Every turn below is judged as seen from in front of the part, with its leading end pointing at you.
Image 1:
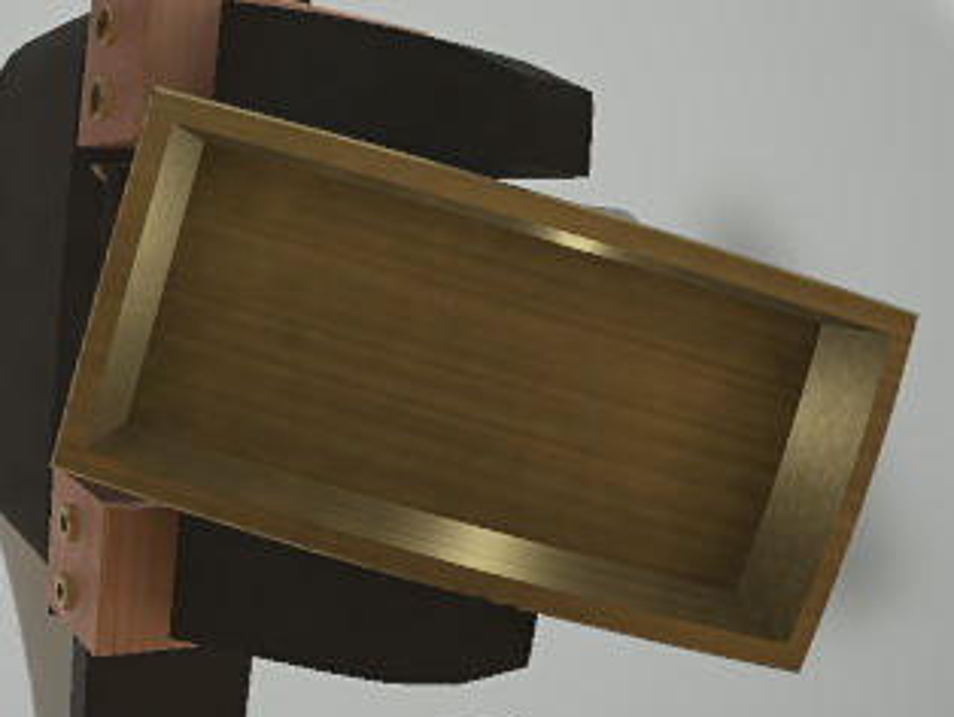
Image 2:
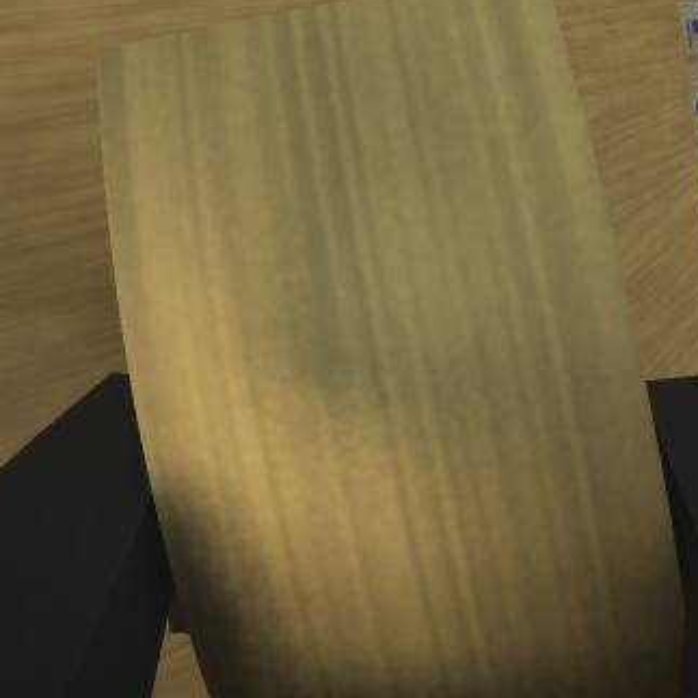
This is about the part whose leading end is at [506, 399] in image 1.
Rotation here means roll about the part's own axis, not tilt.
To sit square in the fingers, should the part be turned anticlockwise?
Yes
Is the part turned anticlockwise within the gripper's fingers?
No
